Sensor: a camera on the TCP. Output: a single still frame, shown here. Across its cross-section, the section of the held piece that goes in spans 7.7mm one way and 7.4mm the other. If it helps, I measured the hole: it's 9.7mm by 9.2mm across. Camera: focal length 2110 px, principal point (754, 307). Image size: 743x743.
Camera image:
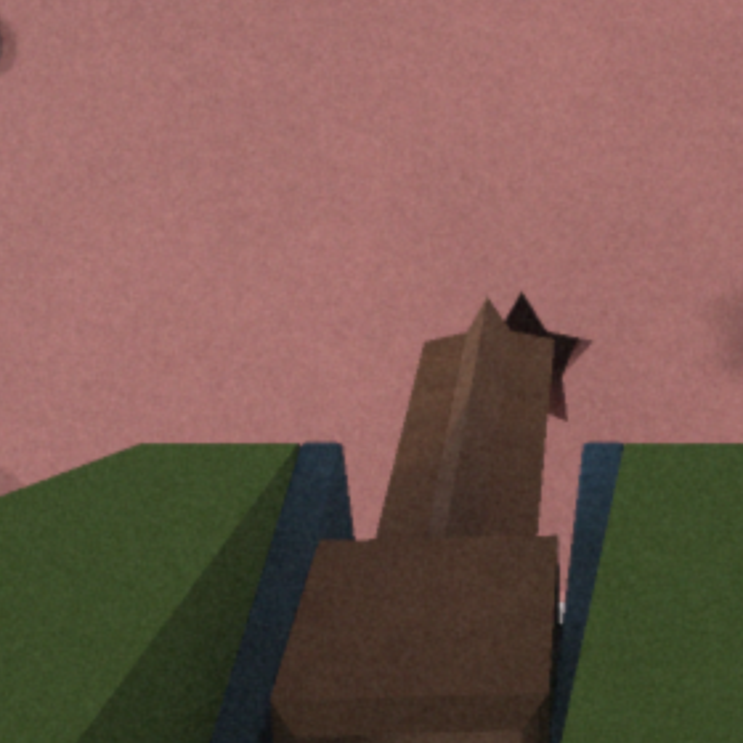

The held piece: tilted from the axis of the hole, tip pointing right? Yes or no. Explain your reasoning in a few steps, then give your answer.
Tip at (490, 360)
30 mm back along its center line: (452, 591)
If it were straight, that would be at (409, 495)
The difference has a component of 38.9 px right
At about 21.59 px/mm, that's 38.9 / 21.59 = 1.8 mm
Its back end leans asin(1.8 / 30) = 3° that way, so its tip points left
So: no
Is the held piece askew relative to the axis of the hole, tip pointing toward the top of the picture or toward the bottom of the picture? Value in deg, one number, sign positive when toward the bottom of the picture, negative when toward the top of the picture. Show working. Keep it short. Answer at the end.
Tip at (490, 360)
30 mm back along its center line: (452, 591)
If it were straight, that would be at (409, 495)
The difference has a component of 98.5 px toward the bottom of the picture
At about 20.79 px/mm, that's 98.5 / 20.79 = 4.7 mm
Its back end leans asin(4.7 / 30) = 9° that way, so its tip points toward the top of the picture
So: -9
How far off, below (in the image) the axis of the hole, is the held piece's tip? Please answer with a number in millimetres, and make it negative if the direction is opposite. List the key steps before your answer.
Tip at (490, 360), hole at (523, 363)
Gap along the axis ≈ 17.0 mm
Pushed straight in, it lands at (520, 308)
Its miss has a component of 55.4 px toward the top of the picture
Scale that way ≈ 14.41 px/mm
Offset = 55.4 / 14.41 = 3.8 mm
So: -3.8
